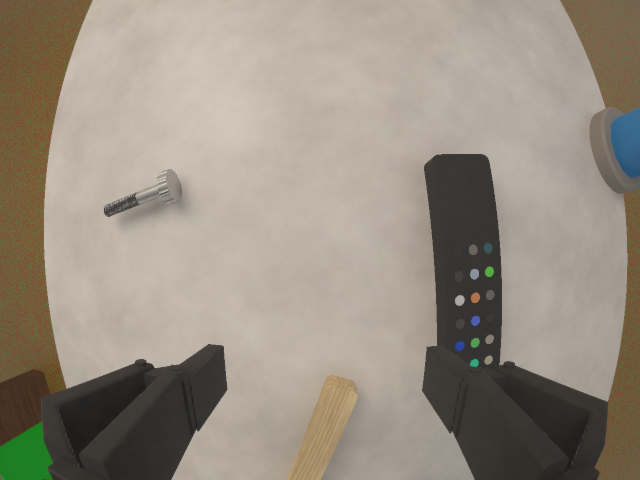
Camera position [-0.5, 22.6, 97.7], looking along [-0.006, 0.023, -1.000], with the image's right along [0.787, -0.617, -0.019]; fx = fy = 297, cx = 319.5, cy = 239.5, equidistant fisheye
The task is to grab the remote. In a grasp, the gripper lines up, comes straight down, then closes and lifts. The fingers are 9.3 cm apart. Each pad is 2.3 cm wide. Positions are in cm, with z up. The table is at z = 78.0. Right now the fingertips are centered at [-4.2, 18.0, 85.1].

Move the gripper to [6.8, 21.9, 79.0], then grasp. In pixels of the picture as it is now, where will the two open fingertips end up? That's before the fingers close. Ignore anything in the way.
[349, 181] and [479, 186]

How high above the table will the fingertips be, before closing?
1.0 cm

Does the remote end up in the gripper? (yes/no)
no

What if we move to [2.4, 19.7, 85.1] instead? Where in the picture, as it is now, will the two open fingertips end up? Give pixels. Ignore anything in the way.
[312, 255] and [506, 253]

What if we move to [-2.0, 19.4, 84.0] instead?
[246, 315] and [436, 314]
